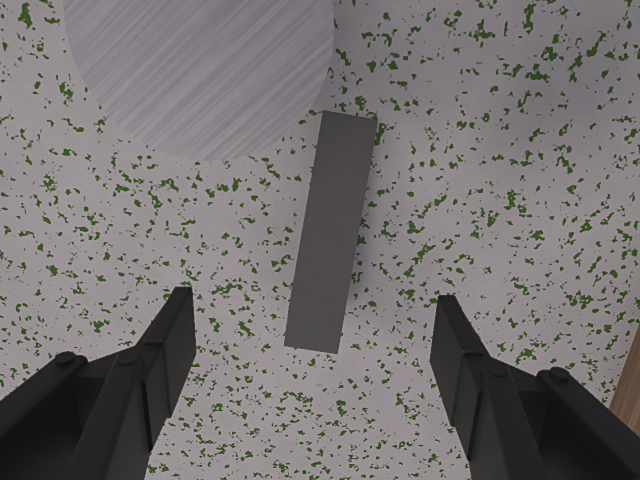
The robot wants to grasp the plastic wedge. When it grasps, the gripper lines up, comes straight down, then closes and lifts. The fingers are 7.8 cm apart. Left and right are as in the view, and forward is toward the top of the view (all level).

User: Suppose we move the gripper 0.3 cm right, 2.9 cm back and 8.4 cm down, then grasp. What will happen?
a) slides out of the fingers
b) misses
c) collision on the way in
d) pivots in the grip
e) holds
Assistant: e

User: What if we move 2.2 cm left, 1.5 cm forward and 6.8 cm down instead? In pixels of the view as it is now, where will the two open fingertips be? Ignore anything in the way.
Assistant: [176, 210] and [354, 216]

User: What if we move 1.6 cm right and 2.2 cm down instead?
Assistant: [252, 290] and [465, 297]

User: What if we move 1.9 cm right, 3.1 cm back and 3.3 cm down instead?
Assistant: [266, 344] and [457, 351]
